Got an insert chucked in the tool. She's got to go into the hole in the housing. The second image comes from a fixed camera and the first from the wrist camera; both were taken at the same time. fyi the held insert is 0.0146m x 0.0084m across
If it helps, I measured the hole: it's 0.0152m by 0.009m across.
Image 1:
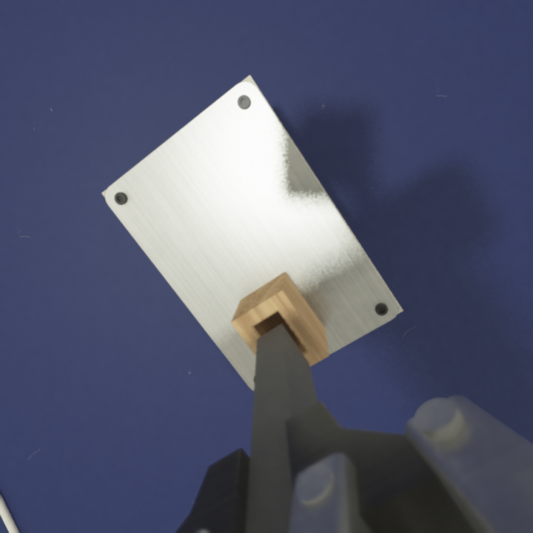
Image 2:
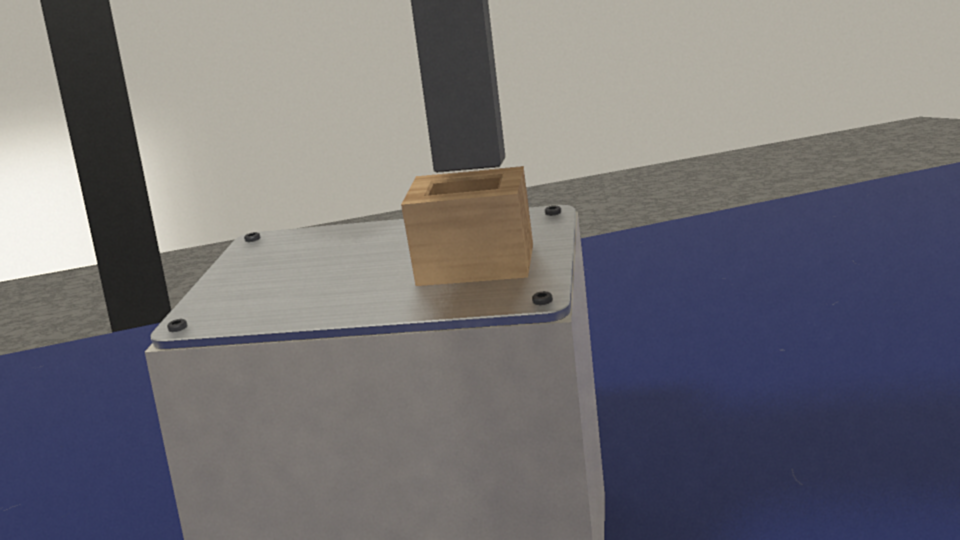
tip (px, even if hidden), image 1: (283, 350)
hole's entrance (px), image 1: (279, 339)
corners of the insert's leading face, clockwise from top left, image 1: (259, 338), (280, 325), (306, 361), (285, 374)
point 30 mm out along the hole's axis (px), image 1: (272, 399)
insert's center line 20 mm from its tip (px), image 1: (286, 386)
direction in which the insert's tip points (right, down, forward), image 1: [0.00, -0.22, 0.98]
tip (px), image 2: (470, 166)
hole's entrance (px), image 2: (464, 184)
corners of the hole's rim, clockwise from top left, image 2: (433, 181), (500, 174), (496, 188), (426, 194)
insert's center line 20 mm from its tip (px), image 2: (458, 73)
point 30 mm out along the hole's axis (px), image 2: (443, 46)
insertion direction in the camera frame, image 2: [0.13, 0.91, 0.39]
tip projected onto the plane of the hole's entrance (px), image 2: (472, 183)
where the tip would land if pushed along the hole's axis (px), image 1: (283, 344)

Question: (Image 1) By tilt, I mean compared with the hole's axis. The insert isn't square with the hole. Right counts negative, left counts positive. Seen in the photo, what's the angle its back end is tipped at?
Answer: -4.8°

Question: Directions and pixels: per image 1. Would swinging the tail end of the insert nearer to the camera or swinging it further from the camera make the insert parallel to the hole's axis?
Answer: further

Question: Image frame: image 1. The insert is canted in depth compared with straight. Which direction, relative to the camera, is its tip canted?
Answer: Away from the camera

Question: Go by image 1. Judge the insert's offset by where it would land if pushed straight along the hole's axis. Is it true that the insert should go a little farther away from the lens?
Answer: No

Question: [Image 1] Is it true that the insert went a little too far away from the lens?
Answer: Yes

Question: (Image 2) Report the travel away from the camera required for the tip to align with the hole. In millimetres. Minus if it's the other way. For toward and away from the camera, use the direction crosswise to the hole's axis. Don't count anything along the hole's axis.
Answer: 0.2

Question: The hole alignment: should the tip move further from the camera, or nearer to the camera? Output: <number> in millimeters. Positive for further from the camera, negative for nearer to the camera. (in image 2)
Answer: 0.2
